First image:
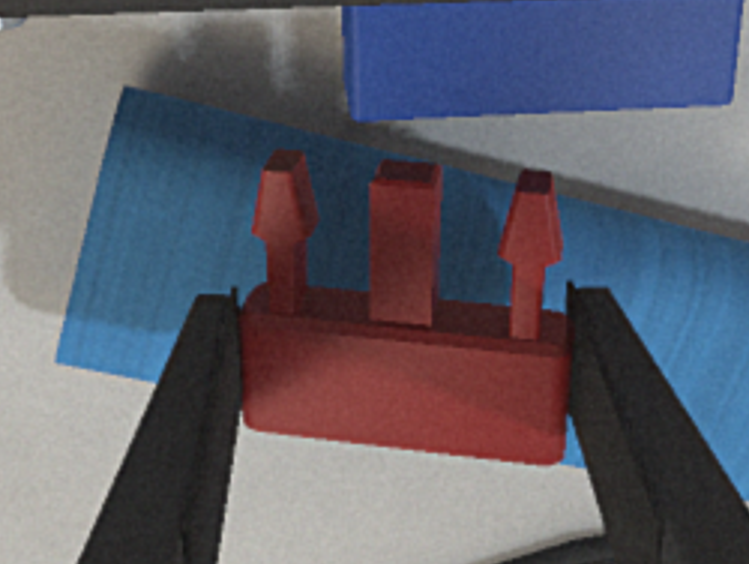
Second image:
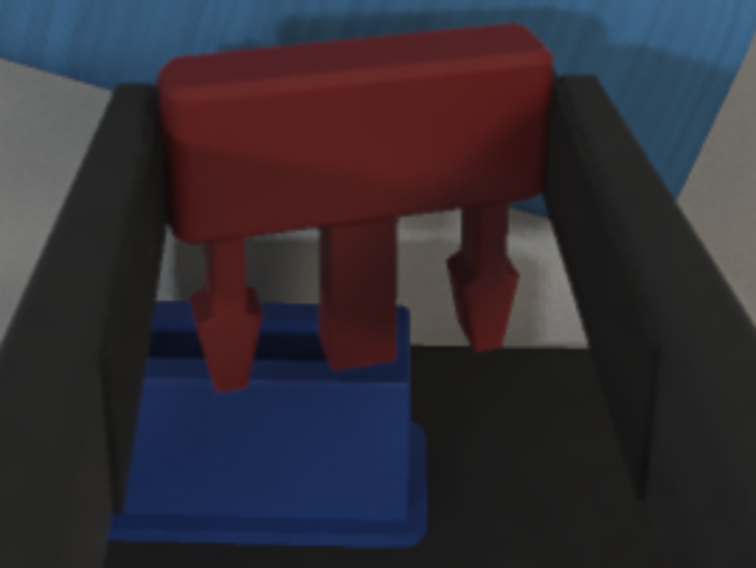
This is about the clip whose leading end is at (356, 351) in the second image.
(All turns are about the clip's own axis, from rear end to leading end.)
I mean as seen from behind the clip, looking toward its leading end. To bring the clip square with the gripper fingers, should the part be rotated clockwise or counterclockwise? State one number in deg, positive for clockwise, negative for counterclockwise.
12
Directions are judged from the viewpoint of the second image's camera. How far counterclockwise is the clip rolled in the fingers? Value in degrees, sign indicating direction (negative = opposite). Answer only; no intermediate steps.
12
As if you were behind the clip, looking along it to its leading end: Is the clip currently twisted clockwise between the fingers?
No
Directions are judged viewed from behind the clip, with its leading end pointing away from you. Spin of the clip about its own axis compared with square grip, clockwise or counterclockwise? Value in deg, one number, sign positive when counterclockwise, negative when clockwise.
12
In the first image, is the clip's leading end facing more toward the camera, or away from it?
Toward
